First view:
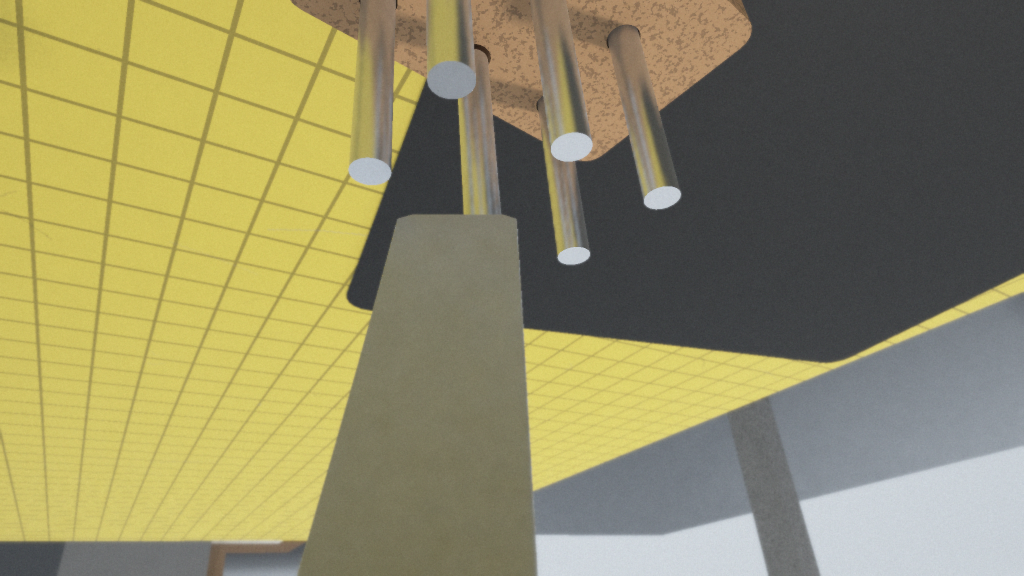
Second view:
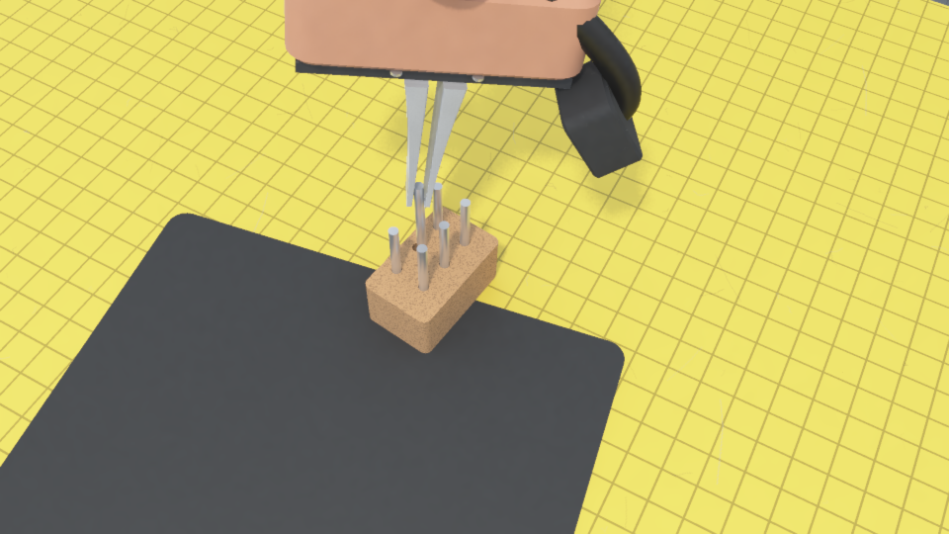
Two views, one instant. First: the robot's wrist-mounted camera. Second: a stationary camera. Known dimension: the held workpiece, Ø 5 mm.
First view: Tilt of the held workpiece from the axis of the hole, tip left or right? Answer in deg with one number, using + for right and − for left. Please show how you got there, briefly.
Tip at (472, 61)
20 mm back along its center line: (478, 160)
If it were straight, that would be at (478, 159)
The difference has a component of 0.5 px right
At about 7.09 px/mm, that's 0.5 / 7.09 = 0.1 mm
Its rear end leans asin(0.1 / 20) = 0° that way
Final answer: 0

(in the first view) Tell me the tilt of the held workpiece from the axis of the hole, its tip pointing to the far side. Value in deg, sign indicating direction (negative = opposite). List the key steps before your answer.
Tip at (472, 61)
20 mm back along its center line: (478, 160)
If it were straight, that would be at (478, 159)
The difference has a component of 0.9 px to the far side
At about 4.79 px/mm, that's 0.9 / 4.79 = 0.2 mm
Its rear end leans asin(0.2 / 20) = 1° that way, so its tip points to the near side
Final answer: -1

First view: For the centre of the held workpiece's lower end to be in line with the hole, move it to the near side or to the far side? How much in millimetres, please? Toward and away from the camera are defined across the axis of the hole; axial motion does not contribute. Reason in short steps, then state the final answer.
The first view: tip at (472, 61), hole at (473, 58)
The second view: tip at (421, 242), hole at (417, 247)
Let g be the gap along the axis, d the offset away from the first view's camera, and s the offset to the right in the first view
s ≈ -0.3 mm
In the first view it looks 0.5 mm out along the axis: 0.64 g + 0.77 d = 0.5
In the second view it looks 2.2 mm across the axis (right is positive): -1.0 d - 0.02 s = 2.2
Solving: g = 3.4 mm, d = -2.2 mm
Final answer: far side, 2.2 mm

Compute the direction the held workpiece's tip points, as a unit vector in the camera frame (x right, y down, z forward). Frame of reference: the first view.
[-0.09, -0.87, 0.48]

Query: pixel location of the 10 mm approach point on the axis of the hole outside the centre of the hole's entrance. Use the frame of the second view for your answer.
(417, 235)

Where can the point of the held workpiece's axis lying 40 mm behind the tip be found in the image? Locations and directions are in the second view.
(418, 193)

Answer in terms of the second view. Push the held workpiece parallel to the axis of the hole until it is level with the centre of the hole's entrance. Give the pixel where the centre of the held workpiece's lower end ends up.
(421, 246)

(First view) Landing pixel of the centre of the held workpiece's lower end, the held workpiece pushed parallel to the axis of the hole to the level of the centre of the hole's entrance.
(471, 46)

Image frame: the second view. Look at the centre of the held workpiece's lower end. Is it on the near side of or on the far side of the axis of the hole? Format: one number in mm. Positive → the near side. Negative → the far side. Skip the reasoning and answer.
-0.3

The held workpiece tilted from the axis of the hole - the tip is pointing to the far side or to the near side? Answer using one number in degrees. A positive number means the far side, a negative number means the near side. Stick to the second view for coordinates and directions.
0
